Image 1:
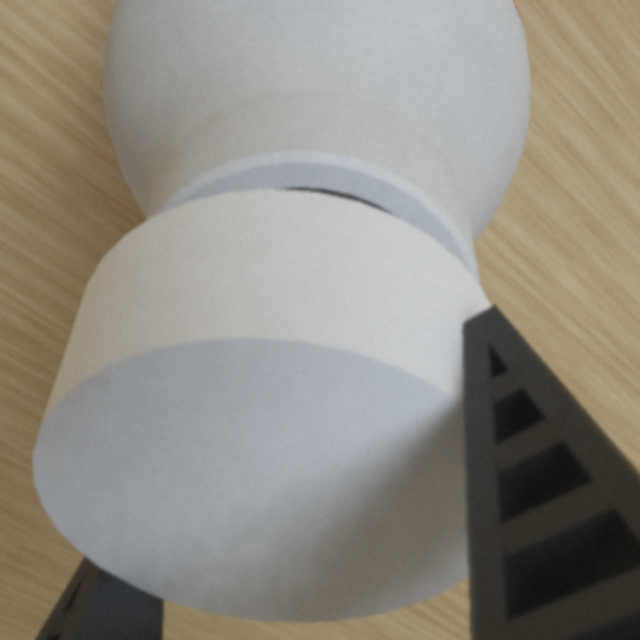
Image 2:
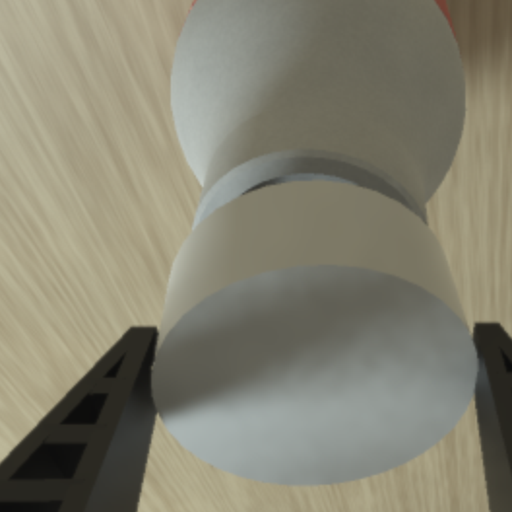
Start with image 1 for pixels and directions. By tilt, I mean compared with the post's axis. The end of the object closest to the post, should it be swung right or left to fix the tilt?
It should be swung left.
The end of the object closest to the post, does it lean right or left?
It leans right.
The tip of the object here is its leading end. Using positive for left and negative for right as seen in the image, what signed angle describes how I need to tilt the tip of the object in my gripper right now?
2°
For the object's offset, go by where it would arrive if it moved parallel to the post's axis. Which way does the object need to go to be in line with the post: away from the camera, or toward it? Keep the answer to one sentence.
It needs to go away from the camera.
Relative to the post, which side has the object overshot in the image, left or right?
Left
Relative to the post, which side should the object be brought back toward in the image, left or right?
Right
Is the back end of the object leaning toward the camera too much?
No
